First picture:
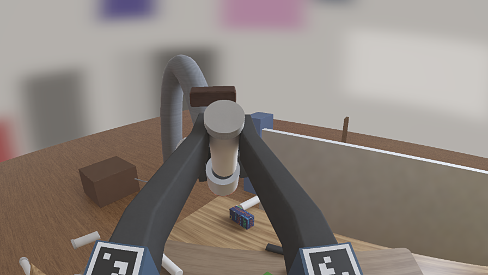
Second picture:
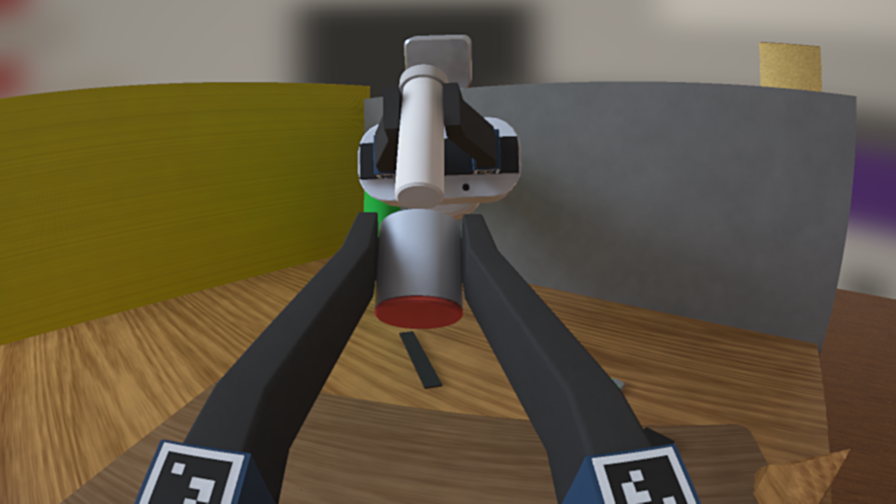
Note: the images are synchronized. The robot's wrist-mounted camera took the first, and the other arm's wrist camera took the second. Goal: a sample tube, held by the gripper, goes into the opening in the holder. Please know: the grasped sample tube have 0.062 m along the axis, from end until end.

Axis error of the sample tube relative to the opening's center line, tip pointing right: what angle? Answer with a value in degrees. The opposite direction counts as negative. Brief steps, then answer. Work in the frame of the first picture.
Tip at (224, 165)
50 mm back along its center line: (224, 128)
If it were straight, that would be at (225, 128)
The difference has a component of 0.9 px left
At about 1.79 px/mm, that's 0.9 / 1.79 = 0.5 mm
Its tail end leans asin(0.5 / 50) = 1° that way, so its tip points right
=> 1

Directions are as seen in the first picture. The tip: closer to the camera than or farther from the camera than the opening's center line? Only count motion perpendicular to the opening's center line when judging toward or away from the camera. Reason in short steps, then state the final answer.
The first picture: tip at (224, 165), opening at (222, 168)
The second picture: tip at (419, 198), opening at (420, 230)
Let g be the gap along the axis, d the offset away from the first picture's camera, and s the offset to the right in the first picture
s ≈ 1.1 mm
In the first picture it looks 2.2 mm out along the axis: 0.41 g + 0.91 d - 0.01 s = 2.2
In the second picture it looks 11.7 mm out along the axis: 0.87 g + 0.48 d - 0.06 s = 11.7
Solving: g = 16.2 mm, d = -4.9 mm
=> Closer
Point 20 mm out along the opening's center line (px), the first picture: (222, 157)
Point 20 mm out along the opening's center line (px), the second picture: (421, 181)
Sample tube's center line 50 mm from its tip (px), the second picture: (423, 101)
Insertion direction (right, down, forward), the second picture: [0.01, 0.89, -0.46]
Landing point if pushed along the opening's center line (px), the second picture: (418, 237)
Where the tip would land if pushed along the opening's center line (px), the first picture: (224, 174)

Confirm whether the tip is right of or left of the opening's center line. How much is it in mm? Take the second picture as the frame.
Left, 0.5 mm

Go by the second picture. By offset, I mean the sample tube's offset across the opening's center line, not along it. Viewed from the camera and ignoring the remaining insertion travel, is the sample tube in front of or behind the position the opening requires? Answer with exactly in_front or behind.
behind

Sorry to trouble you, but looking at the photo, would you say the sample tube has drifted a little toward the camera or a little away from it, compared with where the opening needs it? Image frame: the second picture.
away
